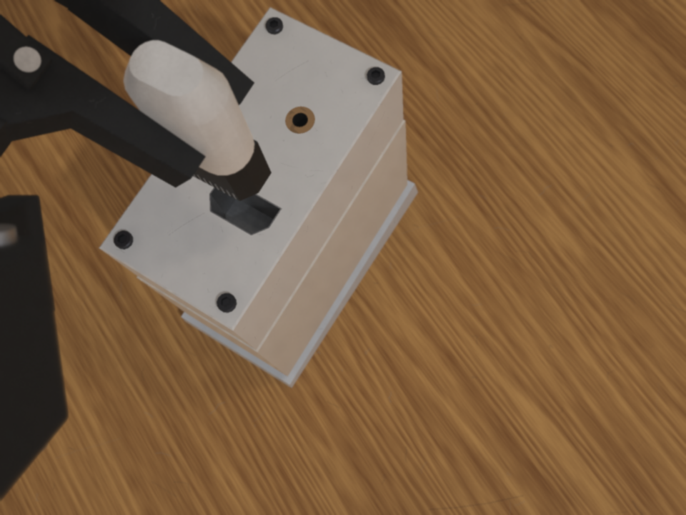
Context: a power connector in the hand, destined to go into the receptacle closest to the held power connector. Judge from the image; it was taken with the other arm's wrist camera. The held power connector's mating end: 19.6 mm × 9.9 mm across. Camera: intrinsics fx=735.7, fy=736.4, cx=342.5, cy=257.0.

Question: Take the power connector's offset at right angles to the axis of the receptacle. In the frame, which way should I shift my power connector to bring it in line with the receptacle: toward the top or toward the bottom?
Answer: top

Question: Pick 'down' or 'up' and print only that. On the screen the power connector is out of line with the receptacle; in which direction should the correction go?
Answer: up

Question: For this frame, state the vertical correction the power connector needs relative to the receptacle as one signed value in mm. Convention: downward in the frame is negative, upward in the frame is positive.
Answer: +3 mm

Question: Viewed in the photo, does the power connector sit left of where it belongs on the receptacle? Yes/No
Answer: No

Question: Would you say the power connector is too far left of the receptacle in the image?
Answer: No

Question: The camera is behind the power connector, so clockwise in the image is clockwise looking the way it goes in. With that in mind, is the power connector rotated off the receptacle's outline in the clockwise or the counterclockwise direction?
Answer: It's rotated off in the counterclockwise direction.

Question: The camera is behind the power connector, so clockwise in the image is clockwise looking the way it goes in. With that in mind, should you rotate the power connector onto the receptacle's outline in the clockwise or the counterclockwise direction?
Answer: Rotate it in the clockwise direction.
